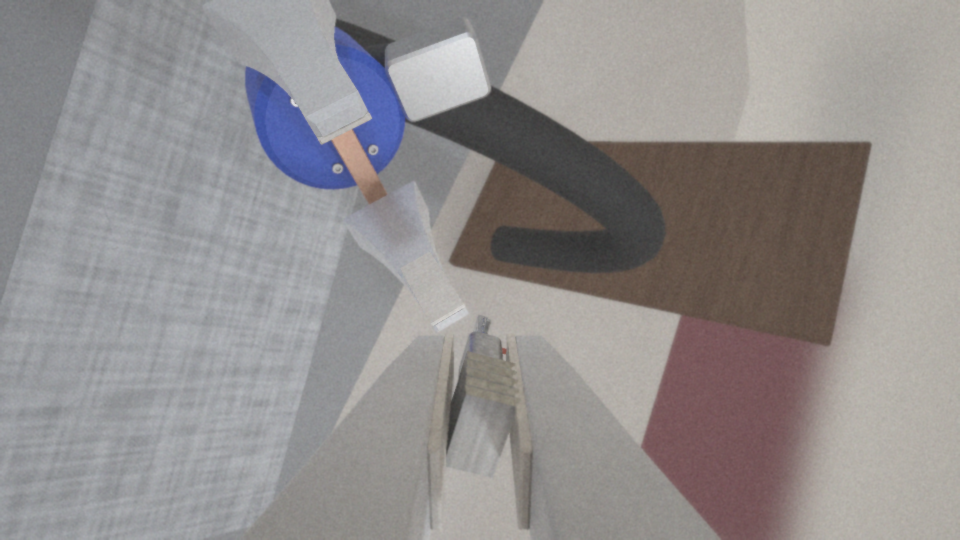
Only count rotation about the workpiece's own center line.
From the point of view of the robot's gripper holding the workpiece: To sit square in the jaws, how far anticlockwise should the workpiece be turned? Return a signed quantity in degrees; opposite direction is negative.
+16
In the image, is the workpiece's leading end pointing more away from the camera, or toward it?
Away
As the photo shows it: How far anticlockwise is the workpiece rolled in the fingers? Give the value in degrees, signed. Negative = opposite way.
-16
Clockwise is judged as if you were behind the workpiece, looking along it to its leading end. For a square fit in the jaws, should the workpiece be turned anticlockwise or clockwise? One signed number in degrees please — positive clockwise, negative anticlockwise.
-16
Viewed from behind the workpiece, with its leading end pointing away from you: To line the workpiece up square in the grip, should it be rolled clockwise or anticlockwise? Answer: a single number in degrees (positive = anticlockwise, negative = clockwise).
+16
